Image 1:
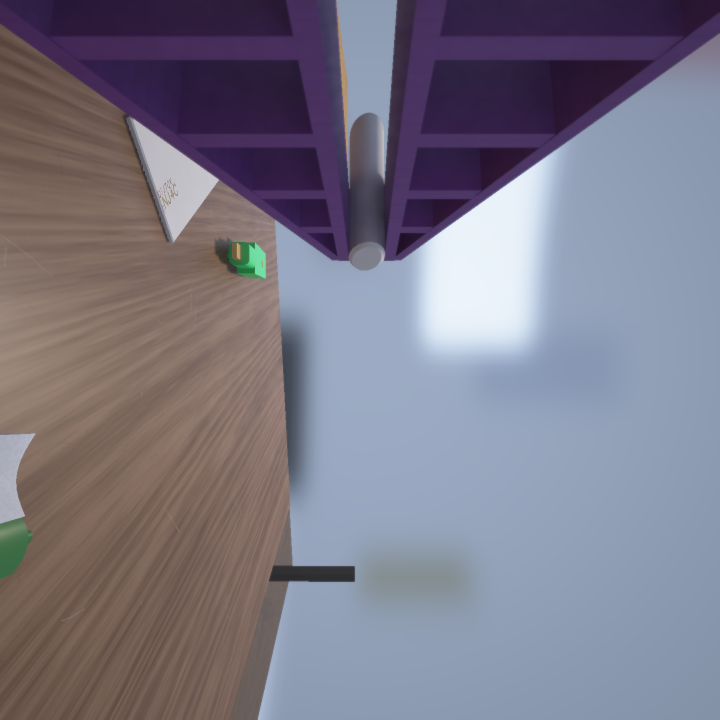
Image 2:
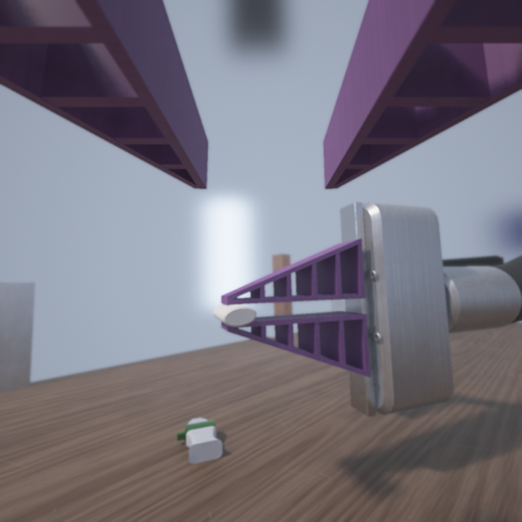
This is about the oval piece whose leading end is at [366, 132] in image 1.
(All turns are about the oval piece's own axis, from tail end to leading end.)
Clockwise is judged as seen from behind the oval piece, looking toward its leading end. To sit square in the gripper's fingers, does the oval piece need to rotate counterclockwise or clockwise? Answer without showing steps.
counterclockwise
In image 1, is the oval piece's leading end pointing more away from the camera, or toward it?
away
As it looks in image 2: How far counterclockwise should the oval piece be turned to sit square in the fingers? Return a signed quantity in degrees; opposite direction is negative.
-7
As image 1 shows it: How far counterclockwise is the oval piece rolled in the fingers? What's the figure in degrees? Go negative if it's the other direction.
-7
